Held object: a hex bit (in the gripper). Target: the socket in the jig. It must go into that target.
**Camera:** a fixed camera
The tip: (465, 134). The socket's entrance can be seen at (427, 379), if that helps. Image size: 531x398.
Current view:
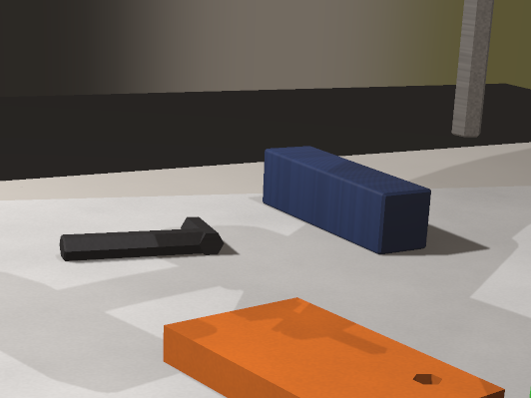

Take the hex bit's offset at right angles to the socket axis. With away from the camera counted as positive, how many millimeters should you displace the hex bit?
-3 mm

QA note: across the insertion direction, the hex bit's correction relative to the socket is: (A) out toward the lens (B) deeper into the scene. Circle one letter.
A
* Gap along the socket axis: 49 mm

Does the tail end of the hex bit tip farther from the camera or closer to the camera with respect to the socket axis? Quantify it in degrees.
0 deg
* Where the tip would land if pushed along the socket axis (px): (440, 375)
